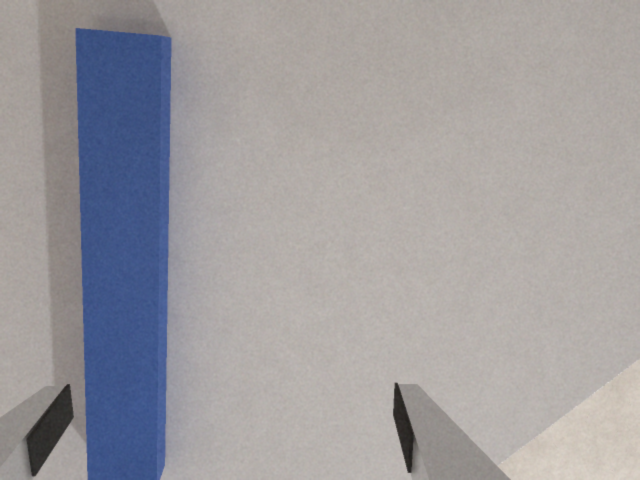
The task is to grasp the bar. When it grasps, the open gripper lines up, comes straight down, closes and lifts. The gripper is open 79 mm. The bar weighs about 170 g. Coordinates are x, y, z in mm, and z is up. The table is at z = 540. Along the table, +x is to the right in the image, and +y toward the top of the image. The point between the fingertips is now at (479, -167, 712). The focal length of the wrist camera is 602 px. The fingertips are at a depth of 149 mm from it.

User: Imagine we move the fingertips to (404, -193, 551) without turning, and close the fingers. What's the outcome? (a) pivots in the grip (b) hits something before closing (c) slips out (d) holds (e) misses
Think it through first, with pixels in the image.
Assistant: Open fingertips: (46, 279) and (202, 279)
Their height above the table: 11 mm
Way in: clear.
The fingers overlap it by 10 mm from their tips.
Width at the pads: 37 mm
Once gripped, the pads press on it about 5° from head-on.
Weight: about 170 g
Center of mass: (126, 277), 1 mm horizontally from the middle of where it's gripped
The pads can hold that.
Answer: d
